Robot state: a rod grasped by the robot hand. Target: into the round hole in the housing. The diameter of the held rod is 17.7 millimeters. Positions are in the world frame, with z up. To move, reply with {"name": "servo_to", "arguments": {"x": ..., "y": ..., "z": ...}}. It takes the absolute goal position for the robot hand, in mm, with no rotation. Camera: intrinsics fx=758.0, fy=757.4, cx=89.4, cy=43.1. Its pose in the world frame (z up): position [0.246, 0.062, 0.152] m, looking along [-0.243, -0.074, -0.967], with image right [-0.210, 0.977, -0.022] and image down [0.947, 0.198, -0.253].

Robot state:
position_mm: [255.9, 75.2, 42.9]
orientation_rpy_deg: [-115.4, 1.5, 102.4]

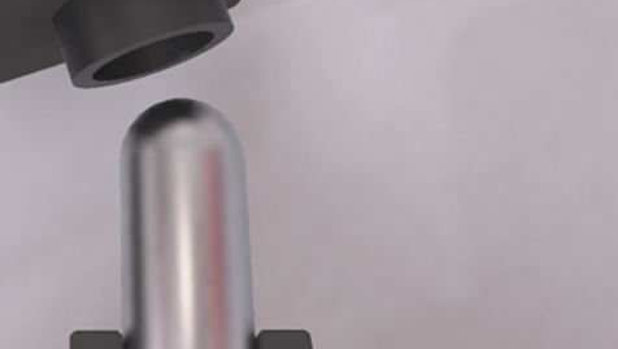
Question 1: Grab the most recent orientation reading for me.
[-115.4, 1.5, 102.4]

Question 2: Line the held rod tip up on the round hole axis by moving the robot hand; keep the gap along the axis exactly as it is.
{"name": "servo_to", "arguments": {"x": 256.6, "y": 74.0, "z": 42.3}}
